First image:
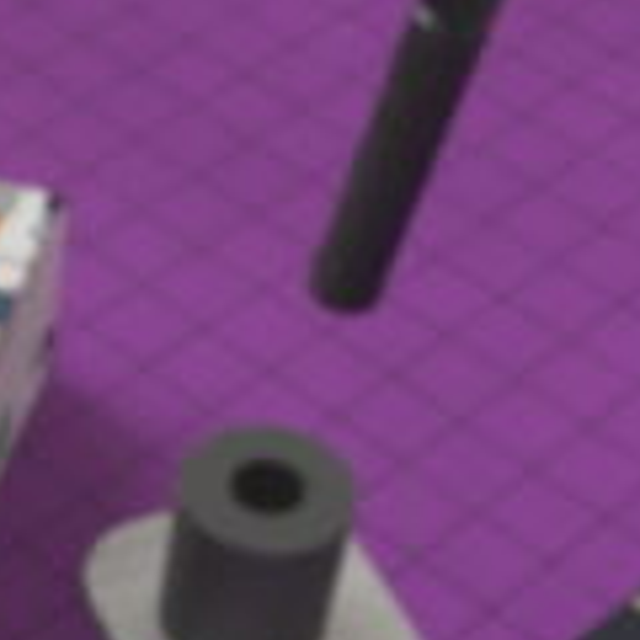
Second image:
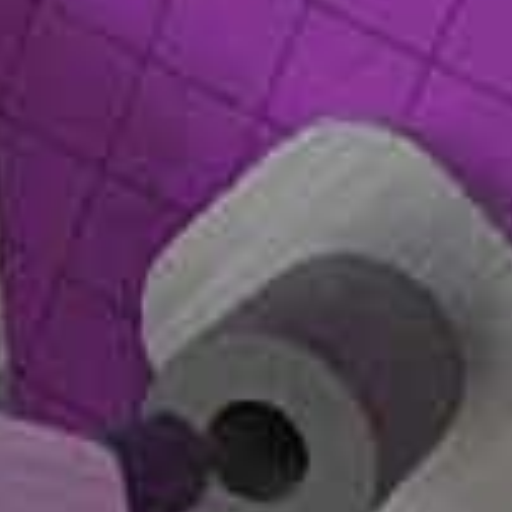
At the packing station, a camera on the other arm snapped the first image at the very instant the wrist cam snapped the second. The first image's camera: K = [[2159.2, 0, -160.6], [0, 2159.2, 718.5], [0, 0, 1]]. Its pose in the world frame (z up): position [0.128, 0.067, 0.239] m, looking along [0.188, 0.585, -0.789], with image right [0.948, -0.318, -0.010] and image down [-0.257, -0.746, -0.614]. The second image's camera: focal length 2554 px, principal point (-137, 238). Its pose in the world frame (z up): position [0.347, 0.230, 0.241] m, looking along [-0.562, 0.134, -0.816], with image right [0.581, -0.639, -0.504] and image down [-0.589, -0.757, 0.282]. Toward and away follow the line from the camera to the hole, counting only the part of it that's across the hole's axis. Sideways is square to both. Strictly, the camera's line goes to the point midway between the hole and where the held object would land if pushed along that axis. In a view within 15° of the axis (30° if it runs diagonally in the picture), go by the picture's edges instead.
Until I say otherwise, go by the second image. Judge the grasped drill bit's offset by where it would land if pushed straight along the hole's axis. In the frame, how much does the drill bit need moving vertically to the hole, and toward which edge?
4.3 mm, toward the bottom edge

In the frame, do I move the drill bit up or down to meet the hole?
down

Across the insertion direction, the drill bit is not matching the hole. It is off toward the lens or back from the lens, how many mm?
Toward the lens, 7.4 mm.

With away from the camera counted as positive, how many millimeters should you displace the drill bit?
7.4 mm

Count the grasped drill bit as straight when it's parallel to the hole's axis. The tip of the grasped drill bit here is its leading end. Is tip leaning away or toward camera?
away

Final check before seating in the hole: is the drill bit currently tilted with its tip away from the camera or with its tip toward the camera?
It is tilted with its tip 13° away from the camera.
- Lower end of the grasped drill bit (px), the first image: (339, 299)
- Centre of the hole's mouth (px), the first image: (268, 486)
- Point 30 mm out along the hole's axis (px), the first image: (308, 295)
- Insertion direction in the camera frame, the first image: [0.01, 0.61, 0.79]
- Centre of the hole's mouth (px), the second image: (255, 451)
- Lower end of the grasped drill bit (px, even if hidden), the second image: (162, 463)
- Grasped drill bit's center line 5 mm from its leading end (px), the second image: (142, 474)
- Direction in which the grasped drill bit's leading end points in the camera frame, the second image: [0.41, -0.08, 0.91]
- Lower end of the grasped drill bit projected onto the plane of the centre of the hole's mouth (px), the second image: (277, 364)
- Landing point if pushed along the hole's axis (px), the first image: (305, 447)

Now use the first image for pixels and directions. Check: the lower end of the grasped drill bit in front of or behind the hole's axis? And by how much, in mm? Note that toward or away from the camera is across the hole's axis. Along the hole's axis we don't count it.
7.8 mm behind

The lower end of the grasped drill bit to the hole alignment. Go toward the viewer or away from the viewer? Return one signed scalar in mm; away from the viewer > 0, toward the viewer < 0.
-7.8
